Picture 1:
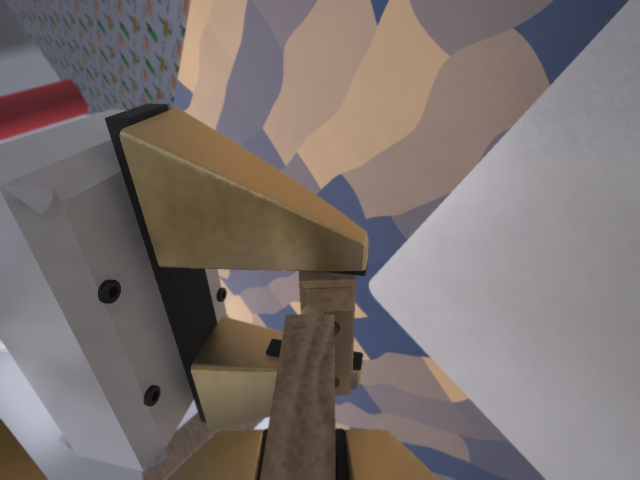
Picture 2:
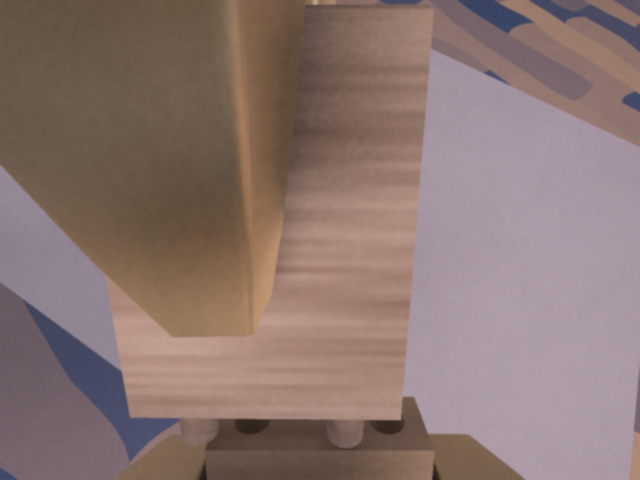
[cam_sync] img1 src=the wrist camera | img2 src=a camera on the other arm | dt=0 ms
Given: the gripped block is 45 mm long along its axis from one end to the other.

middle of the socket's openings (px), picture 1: [329, 357]
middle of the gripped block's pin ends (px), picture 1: [313, 342]
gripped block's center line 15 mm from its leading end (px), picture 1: [309, 406]
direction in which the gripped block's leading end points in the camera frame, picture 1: [0.03, -0.52, 0.86]
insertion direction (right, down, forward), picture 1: [-0.02, -0.51, 0.86]
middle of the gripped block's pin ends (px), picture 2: [272, 436]
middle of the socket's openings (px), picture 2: [319, 420]
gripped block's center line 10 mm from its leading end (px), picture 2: [269, 364]
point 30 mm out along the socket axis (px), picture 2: [319, 189]
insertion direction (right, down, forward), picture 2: [0.00, 0.97, 0.23]
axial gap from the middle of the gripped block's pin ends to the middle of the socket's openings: 0.7 mm
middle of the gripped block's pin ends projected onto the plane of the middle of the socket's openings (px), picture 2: [272, 441]
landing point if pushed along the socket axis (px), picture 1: [313, 339]

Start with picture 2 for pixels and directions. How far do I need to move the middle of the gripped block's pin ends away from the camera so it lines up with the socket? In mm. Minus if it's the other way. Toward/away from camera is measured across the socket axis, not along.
3.0

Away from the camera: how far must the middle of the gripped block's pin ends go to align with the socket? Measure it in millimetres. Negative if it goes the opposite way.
3.0

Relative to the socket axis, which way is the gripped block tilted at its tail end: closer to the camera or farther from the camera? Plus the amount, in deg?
3° closer

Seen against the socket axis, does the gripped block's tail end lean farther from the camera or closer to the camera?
closer

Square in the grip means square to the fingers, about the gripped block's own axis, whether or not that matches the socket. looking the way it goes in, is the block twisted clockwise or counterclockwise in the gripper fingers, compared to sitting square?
counterclockwise
